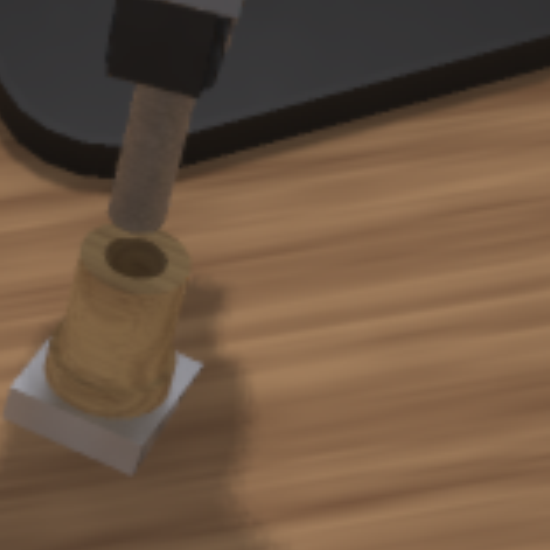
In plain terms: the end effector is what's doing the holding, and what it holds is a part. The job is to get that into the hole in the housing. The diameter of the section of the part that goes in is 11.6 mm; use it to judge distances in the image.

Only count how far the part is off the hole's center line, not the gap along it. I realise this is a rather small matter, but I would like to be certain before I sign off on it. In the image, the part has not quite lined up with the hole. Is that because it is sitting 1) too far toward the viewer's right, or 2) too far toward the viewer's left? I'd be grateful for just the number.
2
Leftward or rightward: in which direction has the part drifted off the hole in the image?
Leftward
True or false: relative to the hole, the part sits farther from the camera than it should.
True
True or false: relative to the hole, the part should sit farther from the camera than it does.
False
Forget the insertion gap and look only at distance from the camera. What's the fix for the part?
Move it toward the camera.
